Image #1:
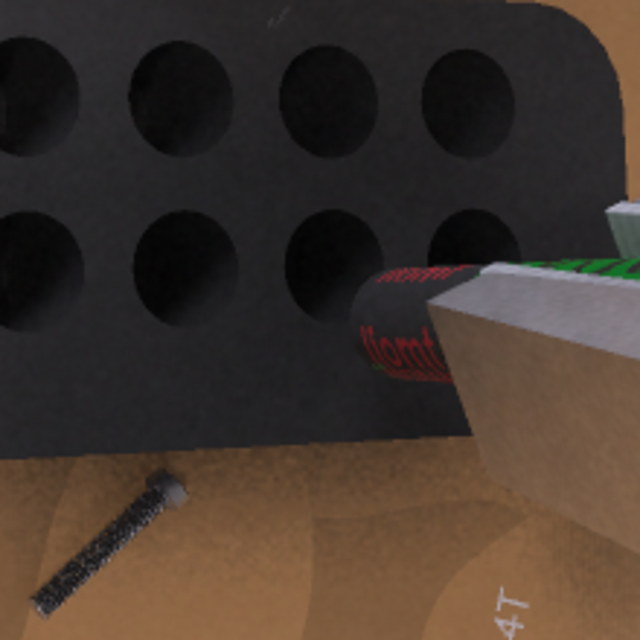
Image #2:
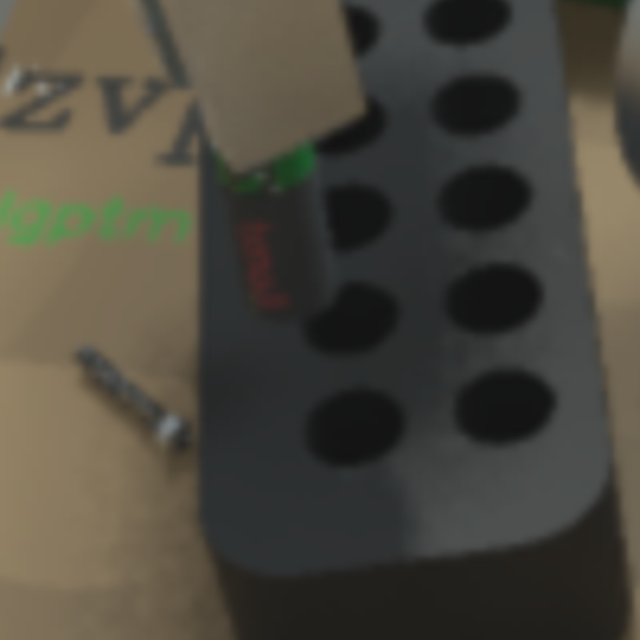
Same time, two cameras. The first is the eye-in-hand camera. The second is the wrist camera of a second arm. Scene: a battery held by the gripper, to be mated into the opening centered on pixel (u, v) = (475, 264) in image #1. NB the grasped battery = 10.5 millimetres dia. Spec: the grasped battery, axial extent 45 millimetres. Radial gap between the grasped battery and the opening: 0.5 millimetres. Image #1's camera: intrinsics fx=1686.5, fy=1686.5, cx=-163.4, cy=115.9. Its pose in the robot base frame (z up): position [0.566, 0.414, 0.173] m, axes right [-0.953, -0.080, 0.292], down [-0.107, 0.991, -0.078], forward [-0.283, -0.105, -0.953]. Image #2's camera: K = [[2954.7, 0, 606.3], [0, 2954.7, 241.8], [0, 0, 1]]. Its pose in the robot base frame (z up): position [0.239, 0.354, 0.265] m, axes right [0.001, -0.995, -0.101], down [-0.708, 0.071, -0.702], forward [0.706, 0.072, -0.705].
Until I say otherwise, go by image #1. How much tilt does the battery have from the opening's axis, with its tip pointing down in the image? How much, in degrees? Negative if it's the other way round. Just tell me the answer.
2
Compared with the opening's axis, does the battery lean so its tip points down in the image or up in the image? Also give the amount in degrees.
down, 2°
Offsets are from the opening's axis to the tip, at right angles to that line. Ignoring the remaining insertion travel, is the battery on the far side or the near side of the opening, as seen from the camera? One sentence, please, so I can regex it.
It is on the near side.
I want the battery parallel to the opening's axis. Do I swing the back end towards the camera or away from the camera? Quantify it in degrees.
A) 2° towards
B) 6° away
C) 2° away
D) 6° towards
B
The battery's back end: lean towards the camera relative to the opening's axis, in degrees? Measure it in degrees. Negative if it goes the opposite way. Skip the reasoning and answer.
6
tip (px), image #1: (397, 323)
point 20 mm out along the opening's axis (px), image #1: (617, 265)
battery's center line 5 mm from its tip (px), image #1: (425, 324)
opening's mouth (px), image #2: (354, 427)
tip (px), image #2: (291, 294)
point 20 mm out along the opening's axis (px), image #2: (323, 301)
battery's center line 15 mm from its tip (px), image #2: (271, 188)
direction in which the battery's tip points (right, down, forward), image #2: [0.08, 0.77, 0.63]
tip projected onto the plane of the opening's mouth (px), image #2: (302, 338)
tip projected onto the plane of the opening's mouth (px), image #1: (354, 320)
